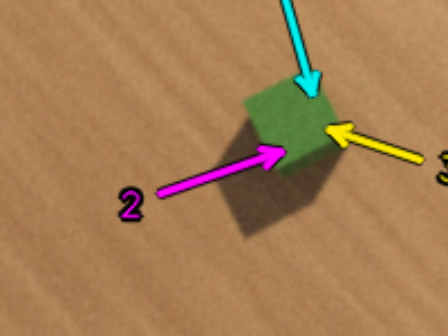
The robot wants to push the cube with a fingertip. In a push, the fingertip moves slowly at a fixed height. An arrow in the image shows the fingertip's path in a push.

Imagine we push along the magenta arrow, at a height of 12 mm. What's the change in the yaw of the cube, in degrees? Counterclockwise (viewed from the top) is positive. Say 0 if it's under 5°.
29

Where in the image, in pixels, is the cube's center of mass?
(296, 123)

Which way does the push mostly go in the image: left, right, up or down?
right
